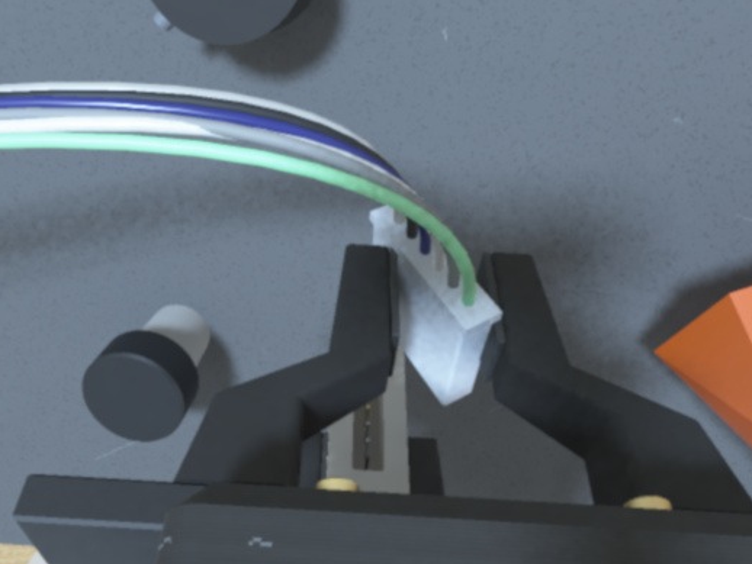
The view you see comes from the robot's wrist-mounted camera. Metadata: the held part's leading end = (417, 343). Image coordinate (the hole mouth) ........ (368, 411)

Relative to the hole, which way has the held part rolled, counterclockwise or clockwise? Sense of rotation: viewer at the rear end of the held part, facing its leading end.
counterclockwise

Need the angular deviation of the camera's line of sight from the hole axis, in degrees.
31

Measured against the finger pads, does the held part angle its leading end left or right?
right

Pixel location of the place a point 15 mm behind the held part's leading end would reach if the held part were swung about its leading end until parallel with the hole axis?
(427, 296)

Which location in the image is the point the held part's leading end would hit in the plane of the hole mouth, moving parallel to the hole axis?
(402, 413)

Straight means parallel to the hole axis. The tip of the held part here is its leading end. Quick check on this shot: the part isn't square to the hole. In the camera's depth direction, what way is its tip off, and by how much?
Away from the camera, 3°

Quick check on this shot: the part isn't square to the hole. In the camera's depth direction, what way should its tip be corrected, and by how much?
Toward the camera, 3°

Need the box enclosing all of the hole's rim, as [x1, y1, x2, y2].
[351, 358, 384, 471]

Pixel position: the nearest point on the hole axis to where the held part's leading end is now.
(378, 341)

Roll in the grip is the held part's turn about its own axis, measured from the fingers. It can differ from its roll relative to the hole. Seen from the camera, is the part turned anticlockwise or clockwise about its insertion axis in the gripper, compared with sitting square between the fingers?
Anticlockwise

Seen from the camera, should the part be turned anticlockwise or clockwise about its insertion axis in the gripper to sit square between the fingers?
Clockwise

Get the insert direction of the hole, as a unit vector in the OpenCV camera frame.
[-0.04, 0.71, 0.70]

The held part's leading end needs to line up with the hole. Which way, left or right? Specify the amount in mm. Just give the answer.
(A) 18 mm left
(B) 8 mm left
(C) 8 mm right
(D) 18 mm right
B

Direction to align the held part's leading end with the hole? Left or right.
left
